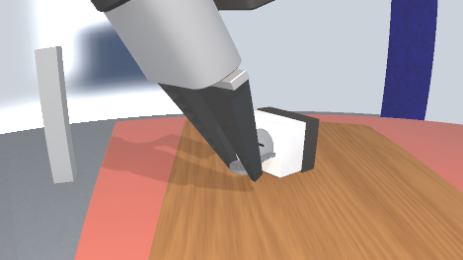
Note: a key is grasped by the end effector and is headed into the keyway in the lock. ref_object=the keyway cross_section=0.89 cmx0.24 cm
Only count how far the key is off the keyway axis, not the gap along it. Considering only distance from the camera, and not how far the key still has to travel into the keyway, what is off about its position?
It is too close to the camera
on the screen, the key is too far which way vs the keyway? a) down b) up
a
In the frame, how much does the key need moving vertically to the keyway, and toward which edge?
11.0 mm, toward the top edge
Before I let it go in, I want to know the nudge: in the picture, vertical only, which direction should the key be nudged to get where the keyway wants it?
Up
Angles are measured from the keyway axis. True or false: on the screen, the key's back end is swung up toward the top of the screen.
False
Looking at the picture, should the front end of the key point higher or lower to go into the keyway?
lower
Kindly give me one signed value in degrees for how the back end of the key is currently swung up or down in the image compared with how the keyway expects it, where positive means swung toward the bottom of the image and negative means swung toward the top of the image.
+5°
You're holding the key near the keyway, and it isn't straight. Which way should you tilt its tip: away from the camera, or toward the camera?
toward
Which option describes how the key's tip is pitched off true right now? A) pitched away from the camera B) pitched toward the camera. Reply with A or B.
A
